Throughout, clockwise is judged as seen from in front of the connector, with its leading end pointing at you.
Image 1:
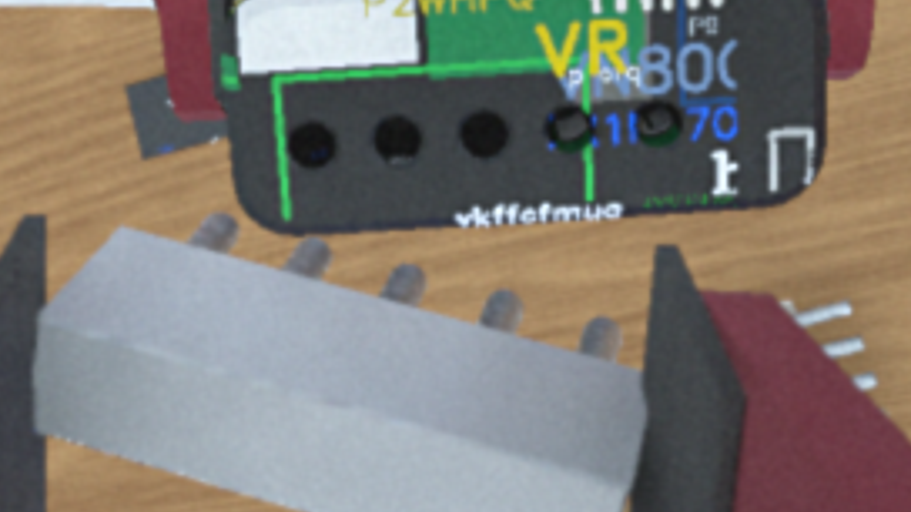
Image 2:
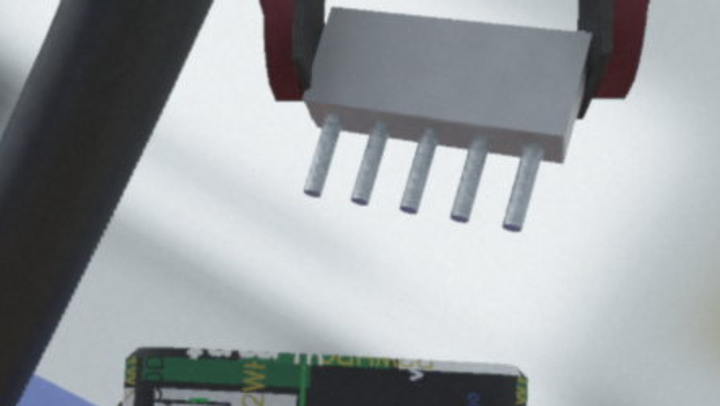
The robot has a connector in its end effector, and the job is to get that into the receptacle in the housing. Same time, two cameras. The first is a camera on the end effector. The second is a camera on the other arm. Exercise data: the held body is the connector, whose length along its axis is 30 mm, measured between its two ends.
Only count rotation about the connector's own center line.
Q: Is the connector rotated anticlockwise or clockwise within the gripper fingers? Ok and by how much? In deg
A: 8° anticlockwise
